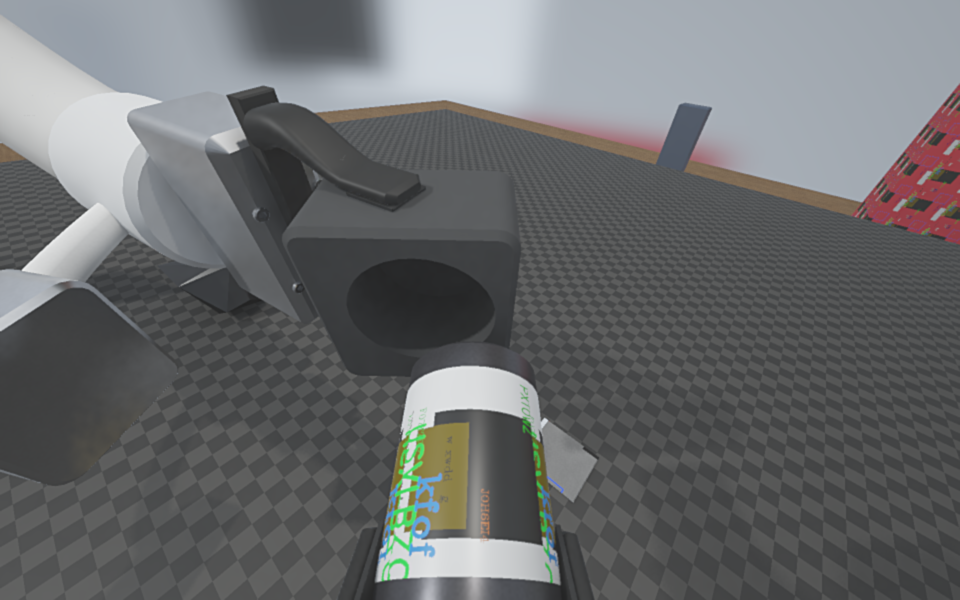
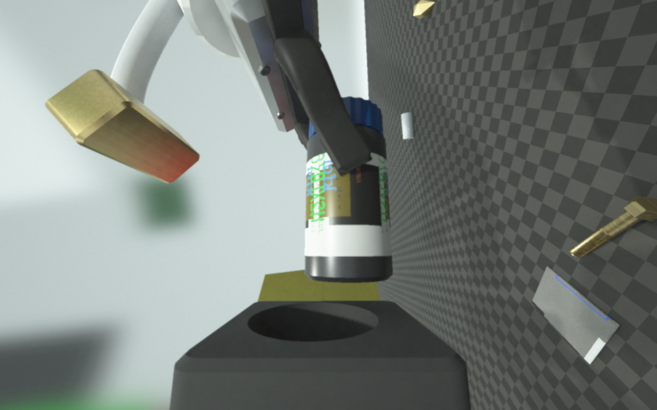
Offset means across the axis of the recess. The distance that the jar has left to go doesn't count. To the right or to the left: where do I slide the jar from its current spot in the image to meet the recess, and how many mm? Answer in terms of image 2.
To the left, 13.2 mm
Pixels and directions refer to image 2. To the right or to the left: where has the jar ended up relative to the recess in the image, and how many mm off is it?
To the right, 13.2 mm
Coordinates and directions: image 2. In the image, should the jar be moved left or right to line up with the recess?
Left
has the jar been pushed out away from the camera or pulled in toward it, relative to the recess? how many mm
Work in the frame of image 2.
pushed out away from the camera, 15.9 mm
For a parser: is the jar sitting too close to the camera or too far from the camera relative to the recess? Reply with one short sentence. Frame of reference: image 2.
It is too far from the camera.
